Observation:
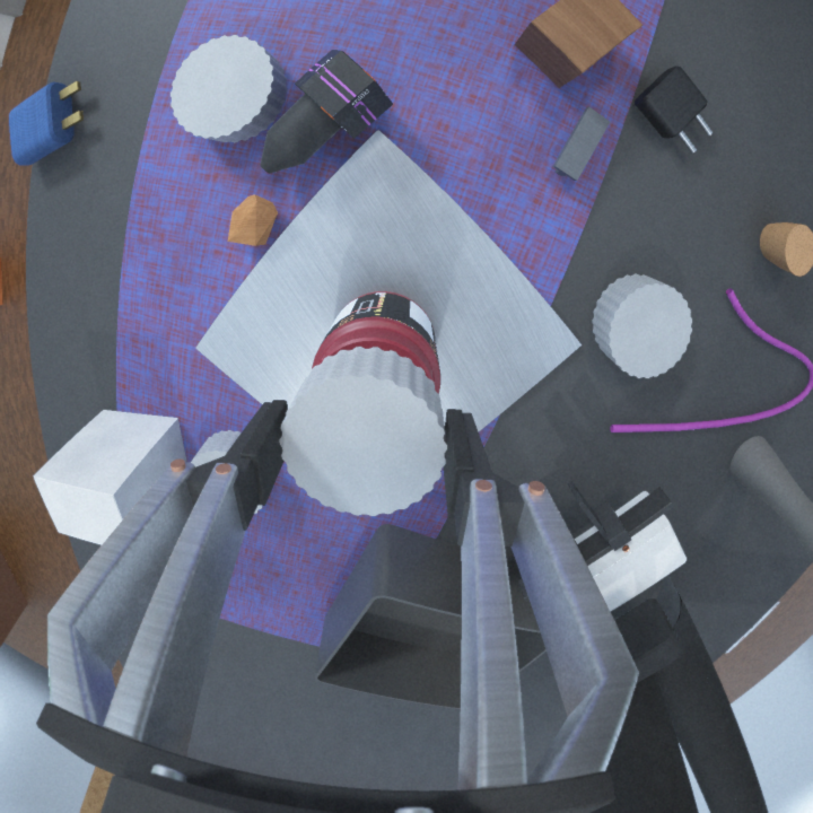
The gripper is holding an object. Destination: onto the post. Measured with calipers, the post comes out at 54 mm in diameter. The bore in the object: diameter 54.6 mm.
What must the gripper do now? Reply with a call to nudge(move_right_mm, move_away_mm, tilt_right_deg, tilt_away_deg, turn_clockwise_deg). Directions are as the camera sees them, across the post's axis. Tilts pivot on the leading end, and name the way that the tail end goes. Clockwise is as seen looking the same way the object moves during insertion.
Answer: nudge(0.0, 0.0, 0, 0, 0)

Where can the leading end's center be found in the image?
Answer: (368, 416)

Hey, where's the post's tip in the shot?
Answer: (372, 397)

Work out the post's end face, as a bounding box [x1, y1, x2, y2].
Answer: [313, 341, 432, 447]

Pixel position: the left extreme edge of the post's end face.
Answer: (313, 386)

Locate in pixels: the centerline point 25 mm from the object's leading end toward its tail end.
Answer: (362, 451)

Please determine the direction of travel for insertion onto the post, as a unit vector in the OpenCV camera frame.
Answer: [0.01, -0.46, 0.89]

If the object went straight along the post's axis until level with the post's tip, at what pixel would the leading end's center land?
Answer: (372, 397)
